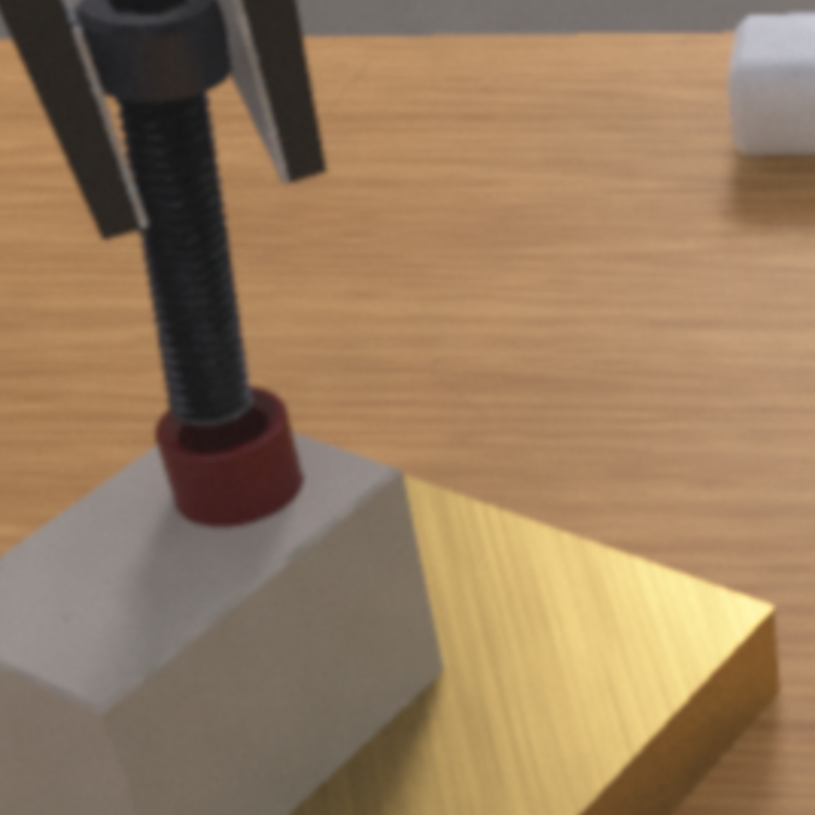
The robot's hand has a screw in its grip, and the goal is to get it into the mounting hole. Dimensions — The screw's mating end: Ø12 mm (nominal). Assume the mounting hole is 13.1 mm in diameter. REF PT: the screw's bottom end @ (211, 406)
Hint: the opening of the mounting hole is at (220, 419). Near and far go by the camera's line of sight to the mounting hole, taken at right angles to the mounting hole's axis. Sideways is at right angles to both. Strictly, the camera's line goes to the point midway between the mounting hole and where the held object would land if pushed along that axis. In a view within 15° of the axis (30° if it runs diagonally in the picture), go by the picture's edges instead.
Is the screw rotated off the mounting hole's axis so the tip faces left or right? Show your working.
Tip at (211, 406)
50 mm back along its center line: (160, 81)
If it were straight, that would be at (123, 88)
The difference has a component of 37.1 px right
At about 7.92 px/mm, that's 37.1 / 7.92 = 4.7 mm
Its tail end leans asin(4.7 / 50) = 5° that way, so its tip points left
Final answer: left

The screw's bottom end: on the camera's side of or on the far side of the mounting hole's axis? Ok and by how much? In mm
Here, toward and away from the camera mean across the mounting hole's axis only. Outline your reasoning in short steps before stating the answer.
Tip at (211, 406), mounting hole at (220, 419)
Gap along the axis ≈ 2.8 mm
Pushed straight in, it lands at (215, 422)
Its miss has a component of 0.9 px towards the camera
Scale that way ≈ 3.71 px/mm
Offset = 0.9 / 3.71 = 0.2 mm
Final answer: 0.2 mm to the camera's side

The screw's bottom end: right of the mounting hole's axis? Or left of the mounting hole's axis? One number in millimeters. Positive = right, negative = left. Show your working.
Tip at (211, 406), mounting hole at (220, 419)
Gap along the axis ≈ 2.8 mm
Pushed straight in, it lands at (215, 422)
Its miss has a component of 5.5 px left
Scale that way ≈ 7.07 px/mm
Offset = 5.5 / 7.07 = 0.8 mm
Final answer: -0.8

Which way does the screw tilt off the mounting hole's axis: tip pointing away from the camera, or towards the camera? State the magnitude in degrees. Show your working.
If it were straight, the screw would be seen about 58° from end-on
It's seen about 59° from end-on
Its tail end leans 59 - 58 = 1° away from the camera, so its tip points towards the camera
Final answer: 1° towards
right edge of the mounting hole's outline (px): (265, 409)
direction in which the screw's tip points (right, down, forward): [-0.04, 0.80, 0.60]
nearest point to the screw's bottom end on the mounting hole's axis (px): (216, 404)
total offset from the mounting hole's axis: 0.8 mm
